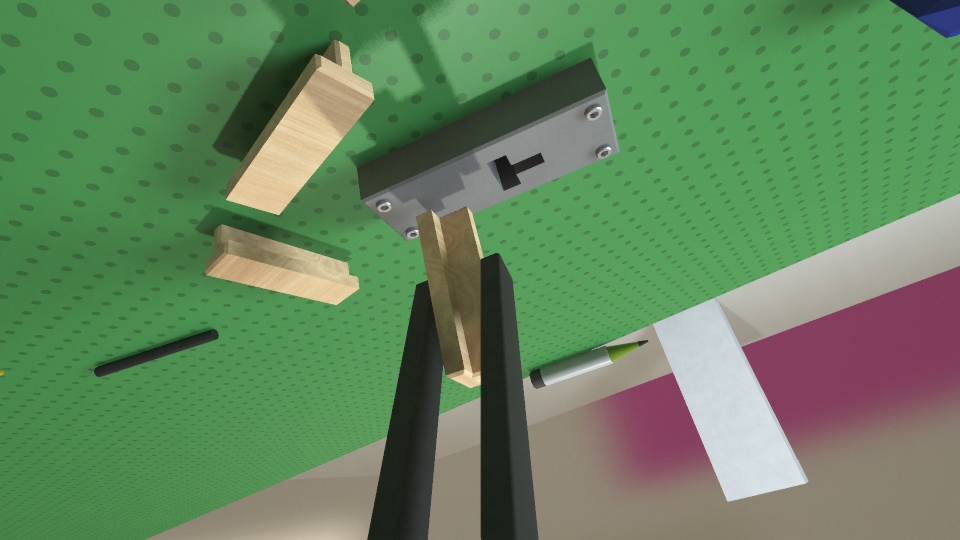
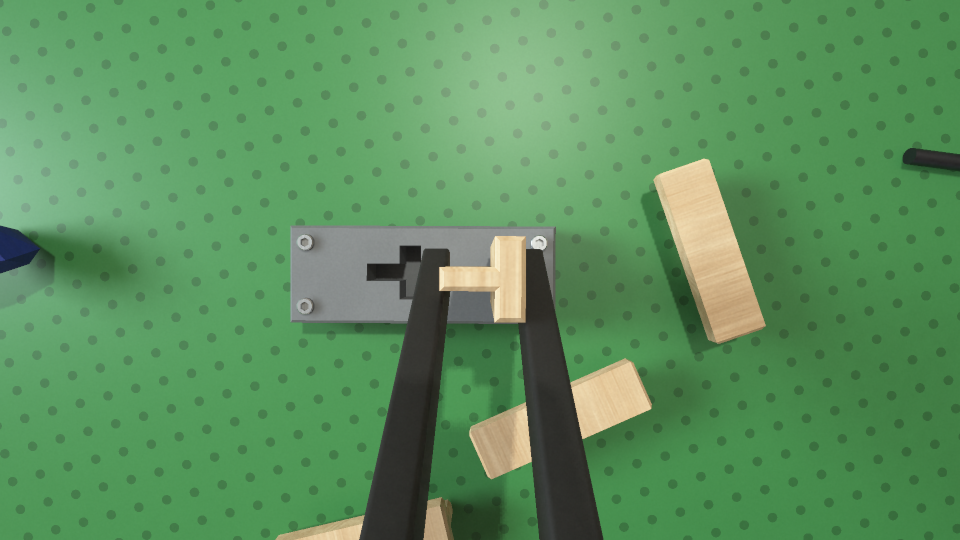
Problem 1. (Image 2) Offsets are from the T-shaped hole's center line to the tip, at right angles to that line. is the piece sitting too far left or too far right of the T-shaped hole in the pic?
too far right
